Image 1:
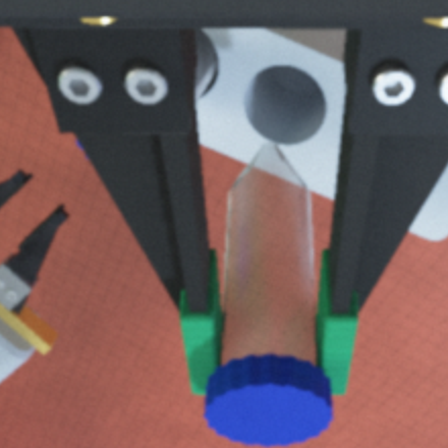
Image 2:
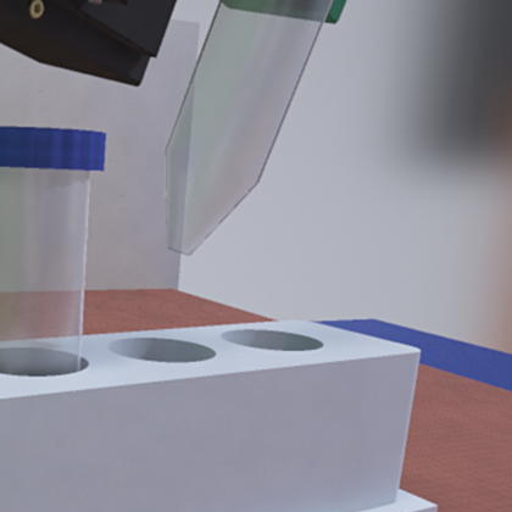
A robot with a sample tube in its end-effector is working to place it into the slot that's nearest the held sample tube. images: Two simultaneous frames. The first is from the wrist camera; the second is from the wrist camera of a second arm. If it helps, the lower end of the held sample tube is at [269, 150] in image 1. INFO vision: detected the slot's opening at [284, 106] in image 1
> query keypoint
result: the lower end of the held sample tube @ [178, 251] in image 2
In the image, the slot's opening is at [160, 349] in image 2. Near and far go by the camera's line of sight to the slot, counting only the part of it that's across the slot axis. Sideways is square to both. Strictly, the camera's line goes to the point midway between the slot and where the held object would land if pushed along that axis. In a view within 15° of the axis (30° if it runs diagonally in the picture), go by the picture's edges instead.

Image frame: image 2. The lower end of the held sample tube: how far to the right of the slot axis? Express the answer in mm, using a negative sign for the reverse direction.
2.0
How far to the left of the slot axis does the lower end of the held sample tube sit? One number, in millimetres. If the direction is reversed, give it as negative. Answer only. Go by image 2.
-2.0
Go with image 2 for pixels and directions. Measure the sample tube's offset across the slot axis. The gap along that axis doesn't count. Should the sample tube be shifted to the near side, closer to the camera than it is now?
No
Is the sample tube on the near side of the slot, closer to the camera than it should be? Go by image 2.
Yes
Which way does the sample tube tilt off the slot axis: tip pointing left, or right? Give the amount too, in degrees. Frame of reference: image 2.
left, 17 degrees
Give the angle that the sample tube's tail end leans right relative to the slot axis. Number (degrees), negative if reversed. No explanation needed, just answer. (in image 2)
17
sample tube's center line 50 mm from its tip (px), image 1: [269, 307]
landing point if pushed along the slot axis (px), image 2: [170, 351]
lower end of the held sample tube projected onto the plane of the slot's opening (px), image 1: [285, 114]
